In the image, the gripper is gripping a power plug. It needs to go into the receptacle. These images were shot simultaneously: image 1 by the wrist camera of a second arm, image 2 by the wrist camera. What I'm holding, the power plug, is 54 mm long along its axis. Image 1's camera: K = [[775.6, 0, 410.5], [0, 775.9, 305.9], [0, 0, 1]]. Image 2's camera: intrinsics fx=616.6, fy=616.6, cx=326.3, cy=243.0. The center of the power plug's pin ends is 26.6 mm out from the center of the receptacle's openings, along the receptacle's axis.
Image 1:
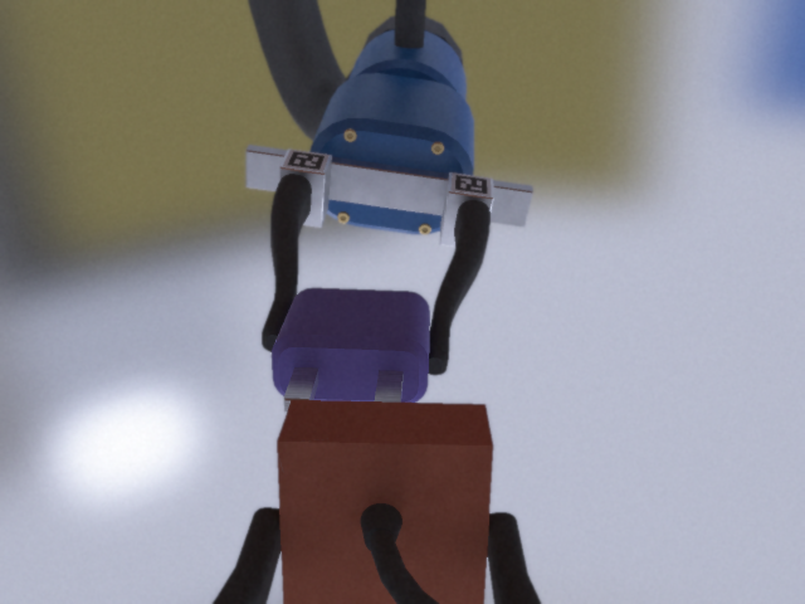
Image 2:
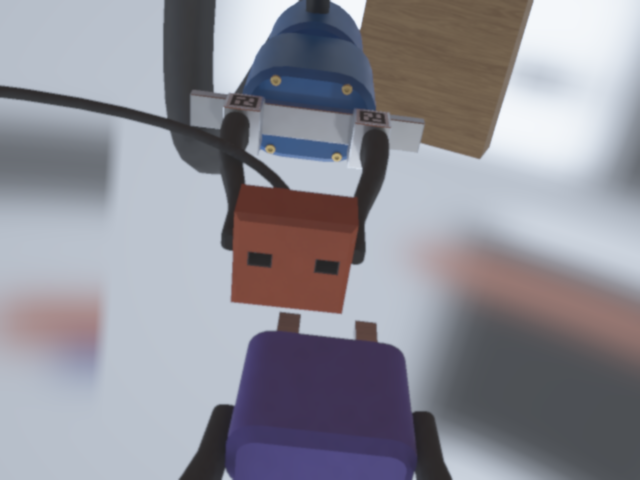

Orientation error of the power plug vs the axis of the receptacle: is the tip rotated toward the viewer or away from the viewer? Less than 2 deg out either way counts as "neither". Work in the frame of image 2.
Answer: away
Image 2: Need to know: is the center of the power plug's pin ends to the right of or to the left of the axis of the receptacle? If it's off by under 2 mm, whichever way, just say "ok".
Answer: right
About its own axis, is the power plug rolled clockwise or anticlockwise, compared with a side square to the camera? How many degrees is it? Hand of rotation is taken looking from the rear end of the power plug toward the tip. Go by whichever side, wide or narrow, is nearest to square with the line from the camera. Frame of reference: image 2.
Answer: 5 deg clockwise
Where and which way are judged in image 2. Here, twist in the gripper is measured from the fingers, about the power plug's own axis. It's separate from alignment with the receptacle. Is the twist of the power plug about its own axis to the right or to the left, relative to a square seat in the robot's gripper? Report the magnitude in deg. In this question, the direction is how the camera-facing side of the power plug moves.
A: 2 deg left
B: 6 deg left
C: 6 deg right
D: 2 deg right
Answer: C
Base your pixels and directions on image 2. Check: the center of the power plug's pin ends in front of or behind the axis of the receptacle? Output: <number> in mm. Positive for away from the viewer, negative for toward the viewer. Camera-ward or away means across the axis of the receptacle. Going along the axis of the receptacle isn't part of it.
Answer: 0.0
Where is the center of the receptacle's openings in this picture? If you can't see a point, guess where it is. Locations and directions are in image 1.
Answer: [385, 468]
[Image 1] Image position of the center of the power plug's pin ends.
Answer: [341, 408]
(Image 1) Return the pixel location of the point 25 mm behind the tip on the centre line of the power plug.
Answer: [352, 360]
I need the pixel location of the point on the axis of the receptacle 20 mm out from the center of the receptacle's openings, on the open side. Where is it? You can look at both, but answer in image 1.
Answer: [388, 424]
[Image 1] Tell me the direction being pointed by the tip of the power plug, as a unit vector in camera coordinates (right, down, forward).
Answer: [-0.03, 0.40, -0.92]
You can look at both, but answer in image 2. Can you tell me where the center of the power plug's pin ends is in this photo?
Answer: [327, 321]
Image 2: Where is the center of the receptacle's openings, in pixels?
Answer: [293, 263]
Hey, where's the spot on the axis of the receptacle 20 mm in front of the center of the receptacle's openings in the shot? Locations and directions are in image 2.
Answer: [289, 303]
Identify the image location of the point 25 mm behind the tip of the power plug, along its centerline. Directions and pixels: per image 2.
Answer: [324, 381]
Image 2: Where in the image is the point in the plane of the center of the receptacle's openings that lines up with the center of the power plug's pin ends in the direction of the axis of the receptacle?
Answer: [329, 265]
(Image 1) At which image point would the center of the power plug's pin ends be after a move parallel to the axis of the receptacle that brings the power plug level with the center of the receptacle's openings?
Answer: [329, 464]
